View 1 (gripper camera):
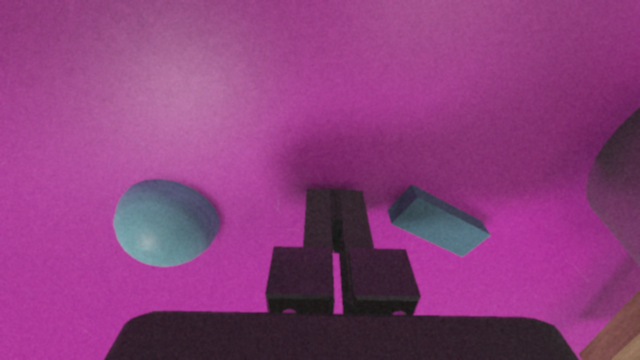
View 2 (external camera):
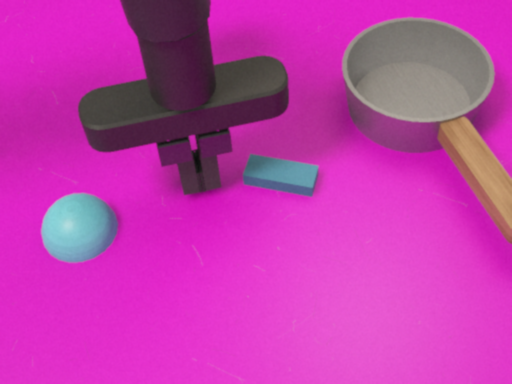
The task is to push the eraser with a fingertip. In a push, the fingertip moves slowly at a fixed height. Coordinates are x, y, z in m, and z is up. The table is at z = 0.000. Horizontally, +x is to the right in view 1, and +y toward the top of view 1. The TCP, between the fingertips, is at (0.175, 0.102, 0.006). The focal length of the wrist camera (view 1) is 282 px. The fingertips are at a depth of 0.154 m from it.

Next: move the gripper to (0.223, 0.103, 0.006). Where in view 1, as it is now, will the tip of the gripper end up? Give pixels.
(420, 204)

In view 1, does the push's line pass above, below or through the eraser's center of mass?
Above it

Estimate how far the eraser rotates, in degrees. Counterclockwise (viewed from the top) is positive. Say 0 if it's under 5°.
-11

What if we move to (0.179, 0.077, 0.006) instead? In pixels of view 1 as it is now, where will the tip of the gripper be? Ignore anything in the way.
(337, 238)

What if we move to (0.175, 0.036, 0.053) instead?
(333, 353)
